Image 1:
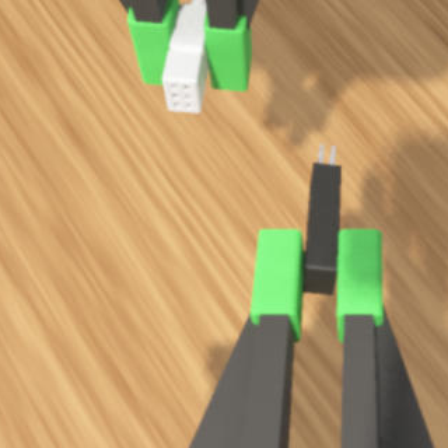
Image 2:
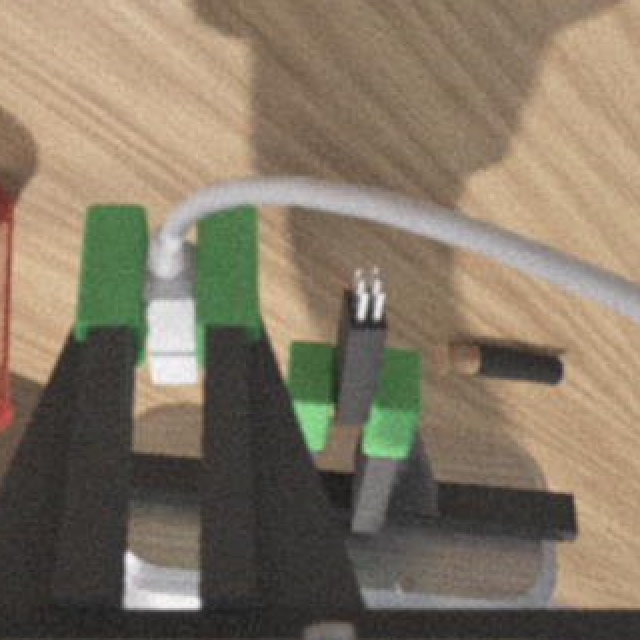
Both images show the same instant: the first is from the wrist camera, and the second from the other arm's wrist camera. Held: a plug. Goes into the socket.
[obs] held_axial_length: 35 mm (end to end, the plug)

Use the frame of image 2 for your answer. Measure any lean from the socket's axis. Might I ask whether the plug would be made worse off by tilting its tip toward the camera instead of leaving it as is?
No
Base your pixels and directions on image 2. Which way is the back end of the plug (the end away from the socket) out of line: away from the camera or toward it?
Toward it
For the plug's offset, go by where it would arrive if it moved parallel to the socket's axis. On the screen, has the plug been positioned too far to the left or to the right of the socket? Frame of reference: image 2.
It has been positioned too far to the right.
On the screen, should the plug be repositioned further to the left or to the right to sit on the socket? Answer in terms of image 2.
It should be repositioned further to the left.
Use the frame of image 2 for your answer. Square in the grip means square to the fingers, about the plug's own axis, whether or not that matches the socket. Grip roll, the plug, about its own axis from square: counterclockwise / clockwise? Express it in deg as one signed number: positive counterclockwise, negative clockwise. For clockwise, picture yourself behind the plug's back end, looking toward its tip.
-9
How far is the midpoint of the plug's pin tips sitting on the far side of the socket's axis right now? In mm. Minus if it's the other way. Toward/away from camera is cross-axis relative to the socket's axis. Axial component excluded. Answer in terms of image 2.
16.5
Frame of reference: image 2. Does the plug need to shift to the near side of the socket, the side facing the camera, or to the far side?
near
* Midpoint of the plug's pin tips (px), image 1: (326, 154)
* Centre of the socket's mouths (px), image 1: (182, 97)
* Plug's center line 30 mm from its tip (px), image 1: (320, 261)
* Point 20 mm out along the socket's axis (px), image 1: (166, 175)
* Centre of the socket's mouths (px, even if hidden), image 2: (176, 356)
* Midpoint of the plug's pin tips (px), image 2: (370, 279)
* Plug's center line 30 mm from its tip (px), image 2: (351, 389)
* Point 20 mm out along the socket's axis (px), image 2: (182, 416)
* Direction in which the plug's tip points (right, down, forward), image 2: [0.01, -0.70, -0.71]
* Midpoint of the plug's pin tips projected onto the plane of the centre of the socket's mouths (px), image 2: (370, 277)
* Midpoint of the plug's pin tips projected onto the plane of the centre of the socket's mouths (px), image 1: (326, 152)
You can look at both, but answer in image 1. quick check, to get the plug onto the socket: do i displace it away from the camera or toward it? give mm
toward the camera, 10.9 mm
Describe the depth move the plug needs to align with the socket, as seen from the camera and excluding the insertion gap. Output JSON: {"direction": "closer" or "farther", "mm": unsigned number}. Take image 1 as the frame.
{"direction": "closer", "mm": 10.9}
